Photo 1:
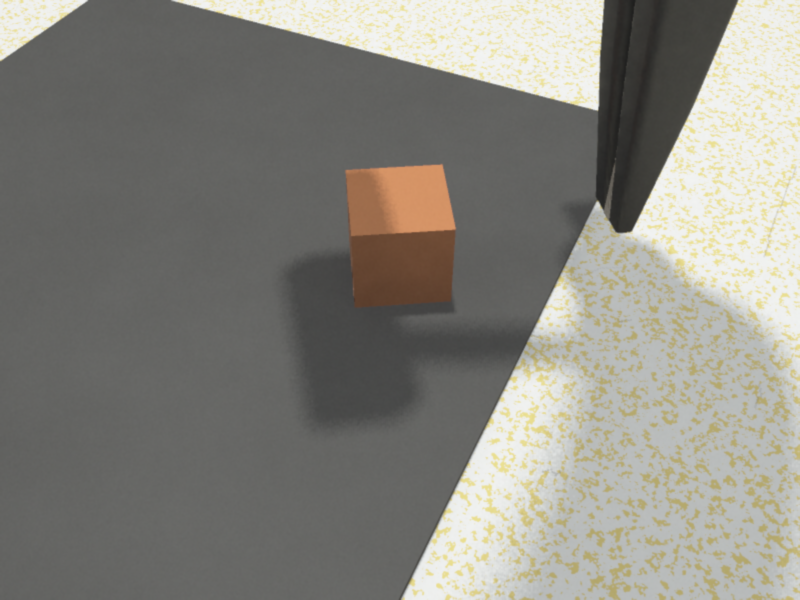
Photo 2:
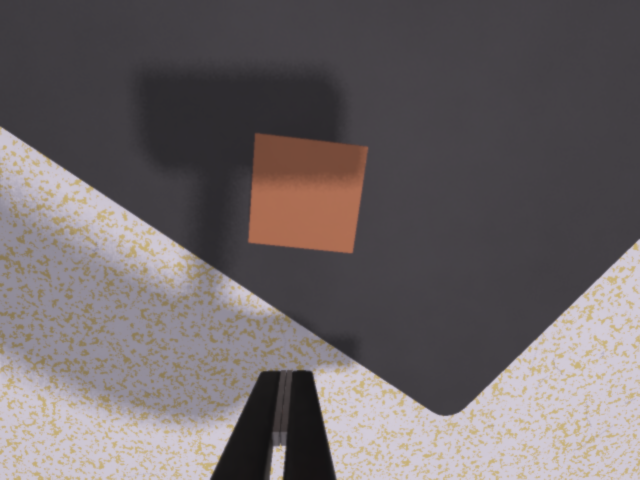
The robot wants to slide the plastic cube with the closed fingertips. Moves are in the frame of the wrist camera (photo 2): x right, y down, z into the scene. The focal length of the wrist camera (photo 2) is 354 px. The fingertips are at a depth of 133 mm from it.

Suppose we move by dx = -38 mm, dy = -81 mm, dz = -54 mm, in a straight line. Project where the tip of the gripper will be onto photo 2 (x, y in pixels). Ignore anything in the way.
(94, 104)

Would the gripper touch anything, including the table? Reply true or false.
false

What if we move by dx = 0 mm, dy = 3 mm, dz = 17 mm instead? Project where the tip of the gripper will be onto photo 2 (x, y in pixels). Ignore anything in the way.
(290, 367)
